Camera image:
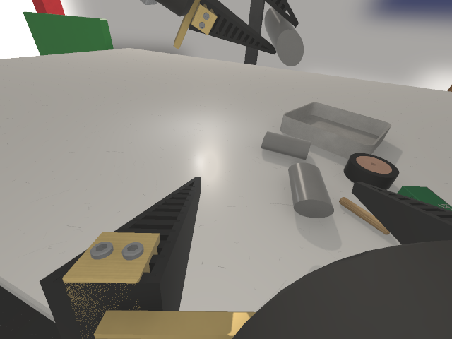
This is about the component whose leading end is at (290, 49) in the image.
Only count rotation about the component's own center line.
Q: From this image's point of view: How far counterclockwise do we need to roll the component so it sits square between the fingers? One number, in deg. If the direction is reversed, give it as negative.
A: 23

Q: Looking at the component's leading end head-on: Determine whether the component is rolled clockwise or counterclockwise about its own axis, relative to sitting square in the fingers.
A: Clockwise

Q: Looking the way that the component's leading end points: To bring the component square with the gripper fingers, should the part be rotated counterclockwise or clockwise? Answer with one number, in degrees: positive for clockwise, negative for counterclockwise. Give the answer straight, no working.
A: 23

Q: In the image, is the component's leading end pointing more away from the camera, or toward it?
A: Toward
